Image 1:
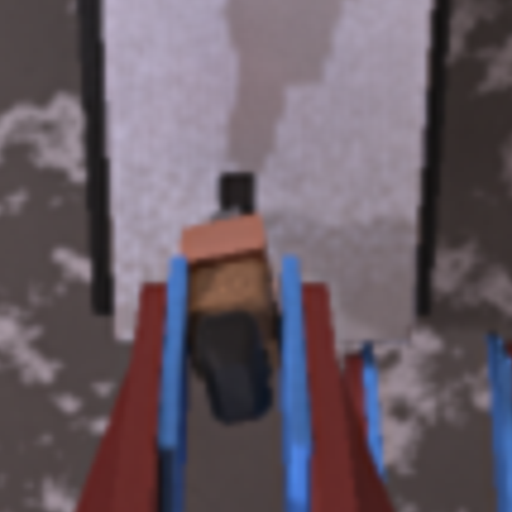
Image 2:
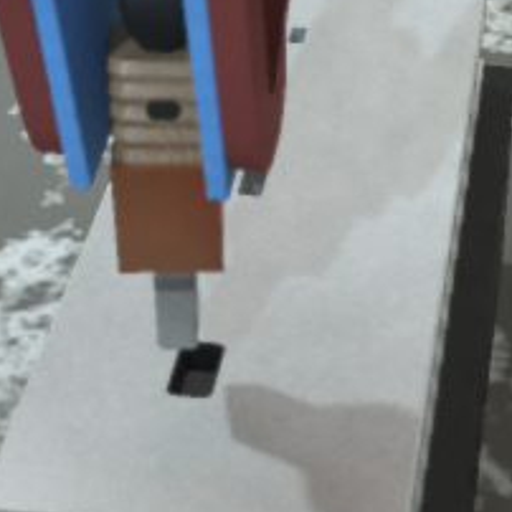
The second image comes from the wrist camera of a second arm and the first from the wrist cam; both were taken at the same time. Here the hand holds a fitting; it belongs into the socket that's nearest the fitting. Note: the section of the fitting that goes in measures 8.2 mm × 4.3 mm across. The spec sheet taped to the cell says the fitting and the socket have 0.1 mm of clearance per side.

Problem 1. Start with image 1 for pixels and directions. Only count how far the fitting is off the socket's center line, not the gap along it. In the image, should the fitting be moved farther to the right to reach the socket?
Yes
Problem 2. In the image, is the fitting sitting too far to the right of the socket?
No
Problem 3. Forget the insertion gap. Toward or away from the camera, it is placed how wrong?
Too far away from the camera
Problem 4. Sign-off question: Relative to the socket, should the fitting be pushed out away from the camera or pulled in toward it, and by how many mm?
In toward the camera, 1.7 mm
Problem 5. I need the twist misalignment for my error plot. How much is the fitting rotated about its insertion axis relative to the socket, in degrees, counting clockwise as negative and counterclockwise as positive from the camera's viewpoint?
11°
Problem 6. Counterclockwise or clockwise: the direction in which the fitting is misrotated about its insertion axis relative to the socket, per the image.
counterclockwise
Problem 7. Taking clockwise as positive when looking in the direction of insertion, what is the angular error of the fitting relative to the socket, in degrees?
-11°
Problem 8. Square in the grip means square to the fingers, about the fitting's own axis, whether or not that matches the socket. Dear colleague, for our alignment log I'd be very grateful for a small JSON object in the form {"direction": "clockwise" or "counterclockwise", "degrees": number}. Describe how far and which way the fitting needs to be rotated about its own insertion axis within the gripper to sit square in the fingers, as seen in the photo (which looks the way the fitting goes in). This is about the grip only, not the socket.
{"direction": "clockwise", "degrees": 11}
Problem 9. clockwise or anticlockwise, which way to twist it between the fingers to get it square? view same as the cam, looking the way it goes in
clockwise
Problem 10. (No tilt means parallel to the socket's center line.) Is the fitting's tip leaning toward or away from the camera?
It's leaning away from the camera.
